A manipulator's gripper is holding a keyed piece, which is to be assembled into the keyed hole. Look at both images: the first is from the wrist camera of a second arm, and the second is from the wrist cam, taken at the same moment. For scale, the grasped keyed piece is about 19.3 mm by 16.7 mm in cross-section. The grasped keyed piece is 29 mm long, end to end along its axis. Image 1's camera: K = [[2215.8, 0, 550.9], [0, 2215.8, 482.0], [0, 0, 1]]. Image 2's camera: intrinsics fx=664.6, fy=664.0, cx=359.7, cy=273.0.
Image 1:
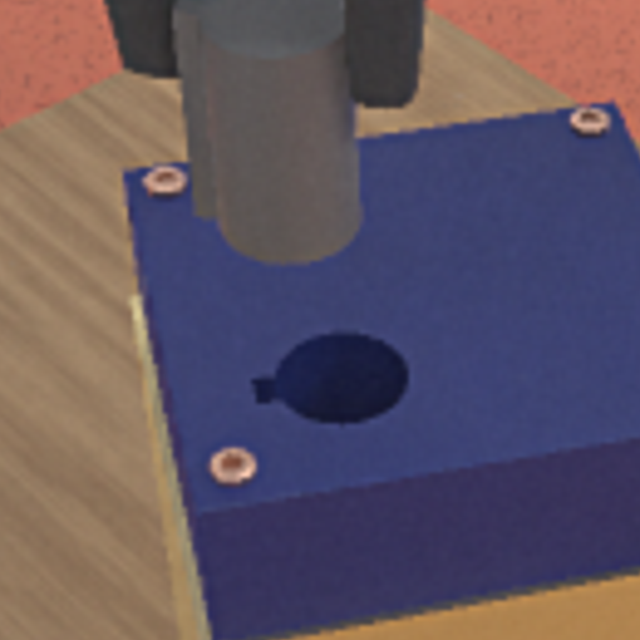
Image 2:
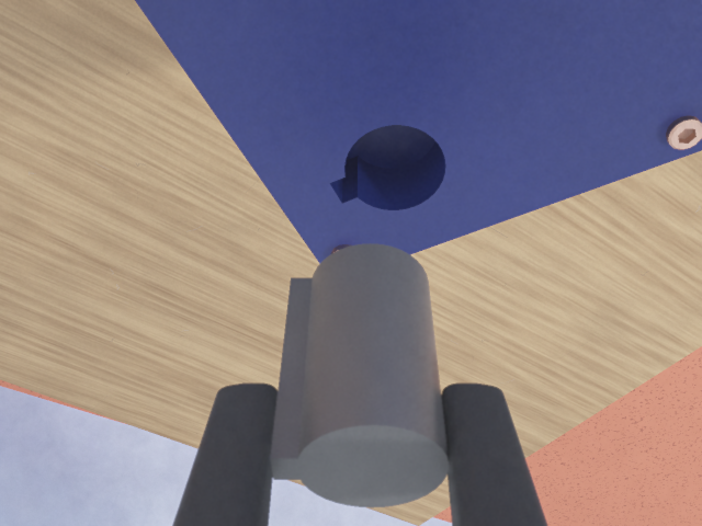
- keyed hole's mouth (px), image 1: x=342, y=377
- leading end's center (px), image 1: x=290, y=218
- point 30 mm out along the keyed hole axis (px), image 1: x=331, y=191
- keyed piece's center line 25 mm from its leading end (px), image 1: x=277, y=41
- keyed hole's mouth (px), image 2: x=395, y=169
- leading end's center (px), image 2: x=369, y=288
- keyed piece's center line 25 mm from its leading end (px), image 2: x=372, y=441
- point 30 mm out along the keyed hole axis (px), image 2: x=403, y=293
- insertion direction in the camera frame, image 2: [0.00, -0.67, 0.74]
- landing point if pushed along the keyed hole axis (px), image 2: x=368, y=180
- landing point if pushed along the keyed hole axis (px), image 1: x=303, y=383
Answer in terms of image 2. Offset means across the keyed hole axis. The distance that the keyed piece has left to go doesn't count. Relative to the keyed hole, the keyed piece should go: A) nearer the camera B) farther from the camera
A
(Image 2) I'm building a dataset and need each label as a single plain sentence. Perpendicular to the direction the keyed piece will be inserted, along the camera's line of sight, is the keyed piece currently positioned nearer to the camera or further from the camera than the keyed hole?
It is positioned further from the camera.
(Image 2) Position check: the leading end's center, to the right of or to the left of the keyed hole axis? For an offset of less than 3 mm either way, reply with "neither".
left
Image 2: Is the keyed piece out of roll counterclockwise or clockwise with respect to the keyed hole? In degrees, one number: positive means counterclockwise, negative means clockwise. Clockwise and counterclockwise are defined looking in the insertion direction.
-26
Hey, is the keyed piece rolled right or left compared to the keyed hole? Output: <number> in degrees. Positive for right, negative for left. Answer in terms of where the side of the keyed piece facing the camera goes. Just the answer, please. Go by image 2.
26
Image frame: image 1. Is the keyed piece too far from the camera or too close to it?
Too close to the camera, by 1 mm.
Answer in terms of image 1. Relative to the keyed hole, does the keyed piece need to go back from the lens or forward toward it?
Back from the lens, 1 mm.
